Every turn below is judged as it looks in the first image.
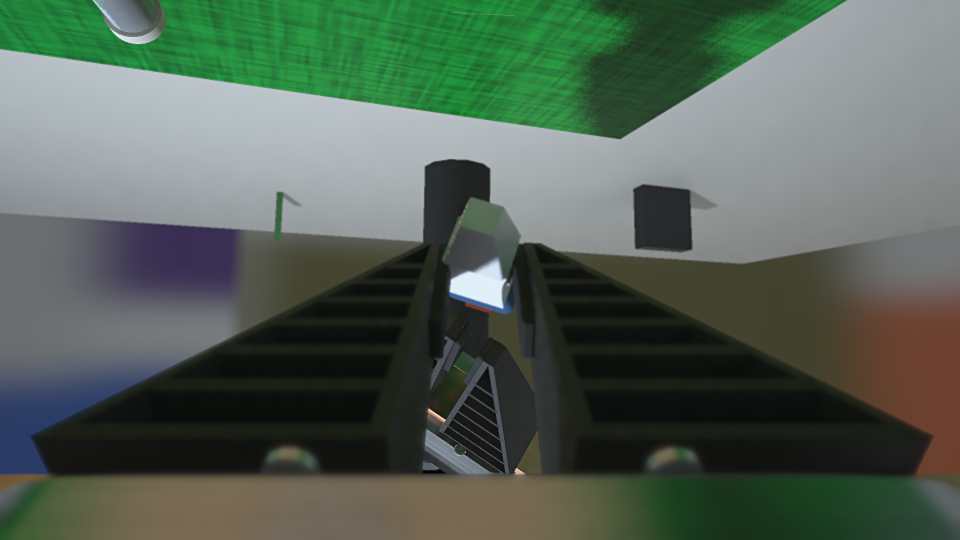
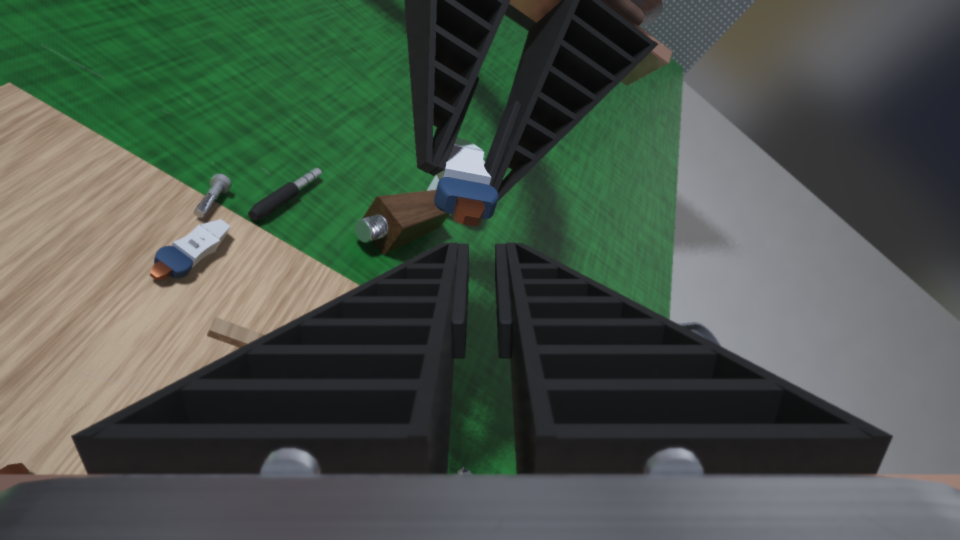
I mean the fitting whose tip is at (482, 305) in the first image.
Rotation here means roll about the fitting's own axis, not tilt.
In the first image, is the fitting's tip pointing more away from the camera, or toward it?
Away
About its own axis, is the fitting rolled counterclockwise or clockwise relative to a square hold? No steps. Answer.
Clockwise
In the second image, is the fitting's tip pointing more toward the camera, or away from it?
Toward
